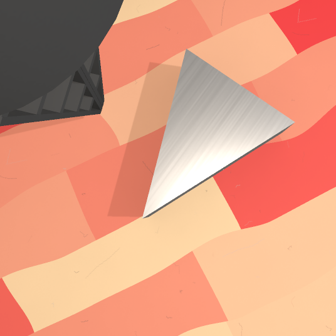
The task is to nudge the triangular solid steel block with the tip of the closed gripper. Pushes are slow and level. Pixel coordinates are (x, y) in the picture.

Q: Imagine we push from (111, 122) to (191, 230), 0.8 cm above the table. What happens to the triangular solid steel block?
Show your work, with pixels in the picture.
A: In the picture, it goes mostly down.
The center of mass is at (207, 132).
The push's line passes left of the center of mass.
Pushing down, left of the center of mass, turns it counterclockwise.
Answer: It slides, and turns counterclockwise by about 30° (seen from above).
